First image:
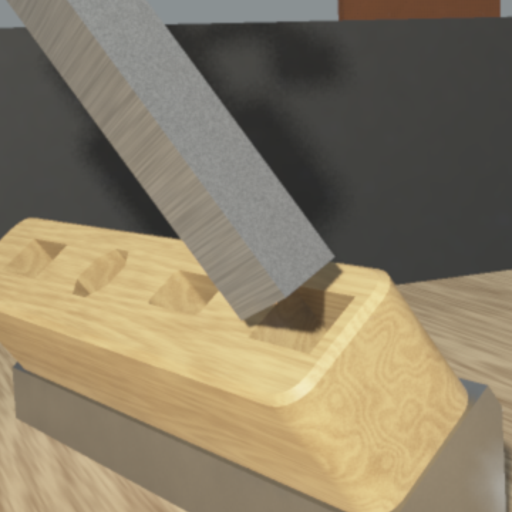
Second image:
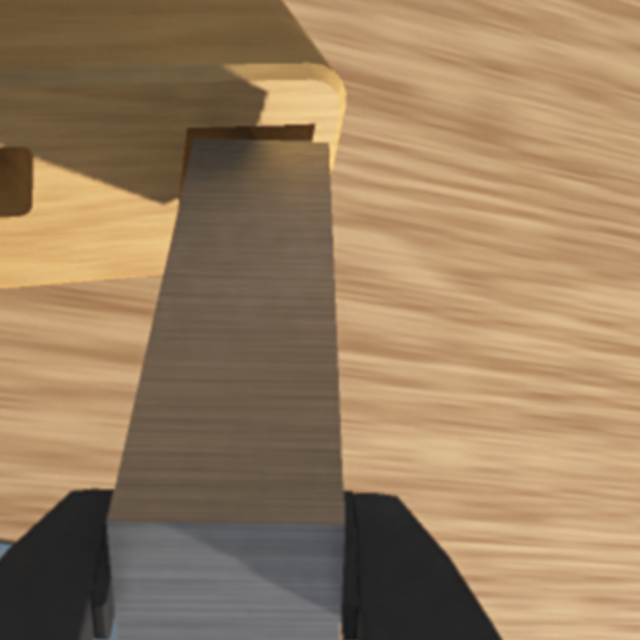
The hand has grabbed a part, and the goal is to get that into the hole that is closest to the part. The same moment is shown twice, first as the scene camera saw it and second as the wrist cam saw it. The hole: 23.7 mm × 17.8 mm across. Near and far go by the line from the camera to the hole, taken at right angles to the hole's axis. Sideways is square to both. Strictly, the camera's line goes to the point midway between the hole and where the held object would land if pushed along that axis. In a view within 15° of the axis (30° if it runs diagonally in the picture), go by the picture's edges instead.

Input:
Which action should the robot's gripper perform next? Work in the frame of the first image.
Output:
Tilt the part's rear end 25° toward the camera, pivoting on its leading end. Roll it 6° clockwise, as seen from its rear end. Shift the part 1.4 mm left and 0.6 mm toward the camera. Then guide it straight in.

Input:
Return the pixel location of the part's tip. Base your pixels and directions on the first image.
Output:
(287, 289)

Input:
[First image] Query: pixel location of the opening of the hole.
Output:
(300, 317)

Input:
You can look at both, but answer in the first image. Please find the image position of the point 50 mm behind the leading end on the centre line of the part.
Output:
(159, 115)

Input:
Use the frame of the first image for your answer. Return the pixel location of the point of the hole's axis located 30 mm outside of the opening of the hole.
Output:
(231, 224)

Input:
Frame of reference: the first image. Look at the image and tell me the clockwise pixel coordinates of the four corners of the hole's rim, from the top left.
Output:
(292, 284), (355, 296), (309, 354), (247, 337)

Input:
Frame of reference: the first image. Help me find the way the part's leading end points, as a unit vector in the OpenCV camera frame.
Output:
[0.59, 0.81, -0.01]

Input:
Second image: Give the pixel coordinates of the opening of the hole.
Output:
(246, 170)

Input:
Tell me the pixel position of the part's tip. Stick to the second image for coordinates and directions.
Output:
(261, 188)

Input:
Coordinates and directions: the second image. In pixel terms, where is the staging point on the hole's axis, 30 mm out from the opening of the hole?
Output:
(306, 273)

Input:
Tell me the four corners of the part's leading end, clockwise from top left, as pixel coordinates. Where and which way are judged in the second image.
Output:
(193, 138), (329, 142), (326, 235), (197, 232)

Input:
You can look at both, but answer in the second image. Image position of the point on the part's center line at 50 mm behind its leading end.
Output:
(250, 324)

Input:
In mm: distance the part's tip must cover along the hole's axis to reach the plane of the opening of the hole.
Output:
7.8 mm

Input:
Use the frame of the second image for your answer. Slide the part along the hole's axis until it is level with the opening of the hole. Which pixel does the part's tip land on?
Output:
(247, 163)

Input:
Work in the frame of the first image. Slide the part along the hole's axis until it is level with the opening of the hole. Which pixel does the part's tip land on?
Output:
(304, 312)

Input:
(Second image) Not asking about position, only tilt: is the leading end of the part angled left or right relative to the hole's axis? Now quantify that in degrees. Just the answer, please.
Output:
right, 13°
